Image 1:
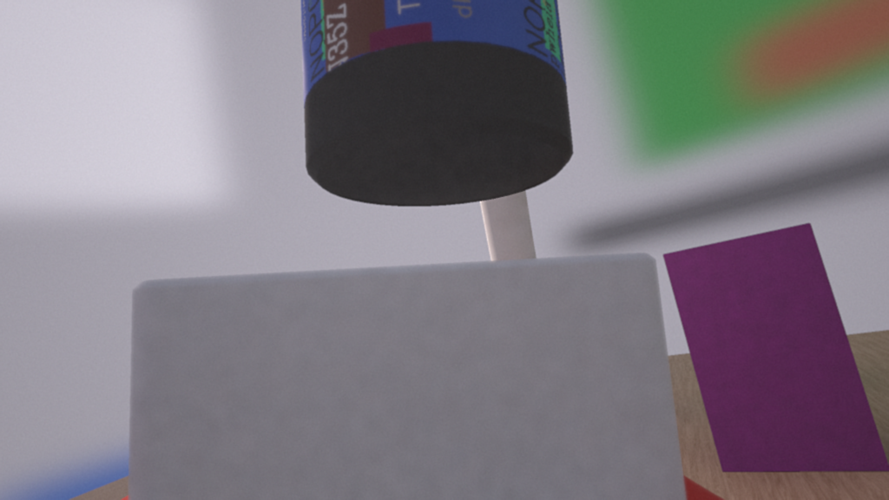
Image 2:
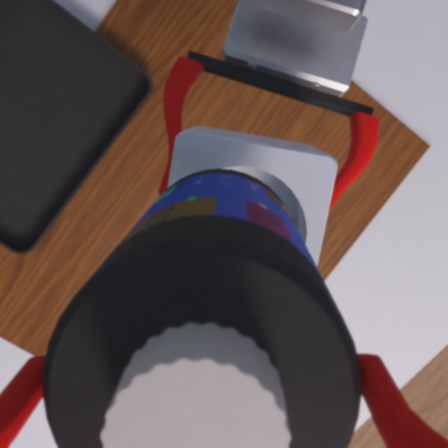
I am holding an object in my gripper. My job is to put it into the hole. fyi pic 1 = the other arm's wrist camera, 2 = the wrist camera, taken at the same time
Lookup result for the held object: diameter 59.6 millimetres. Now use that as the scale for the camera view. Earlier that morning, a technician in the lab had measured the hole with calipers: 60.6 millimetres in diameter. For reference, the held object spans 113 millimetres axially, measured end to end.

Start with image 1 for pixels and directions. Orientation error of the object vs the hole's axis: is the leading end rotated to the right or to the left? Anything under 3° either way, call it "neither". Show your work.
Leading end at [440, 179]
30 mm back along its center line: [432, 58]
If it were straight, that would be at [432, 58]
The difference has a component of 0.0 px to the left
At about 4.16 px/mm, that's 0.0 / 4.16 = 0.0 mm
Its tail end leans asin(0.0 / 30) = 0° that way
Answer: neither
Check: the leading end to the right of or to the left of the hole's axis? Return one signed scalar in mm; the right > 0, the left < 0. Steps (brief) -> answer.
Leading end at [440, 179], hole at [410, 281]
Gap along the axis ≈ 23.1 mm
Pushed straight in, it lands at [447, 279]
Its miss has a component of 37.7 px to the right
Scale that way ≈ 4.44 px/mm
Offset = 37.7 / 4.44 = 8.5 mm
Answer: +8.5
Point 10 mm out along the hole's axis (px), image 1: [407, 237]
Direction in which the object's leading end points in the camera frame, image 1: [0.07, 0.99, -0.12]
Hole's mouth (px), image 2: [239, 233]
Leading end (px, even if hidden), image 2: [219, 242]
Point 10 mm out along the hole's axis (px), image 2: [239, 239]
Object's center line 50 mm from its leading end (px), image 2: [214, 290]
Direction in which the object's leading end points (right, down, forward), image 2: [0.00, -0.15, 0.99]
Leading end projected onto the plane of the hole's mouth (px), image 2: [221, 227]
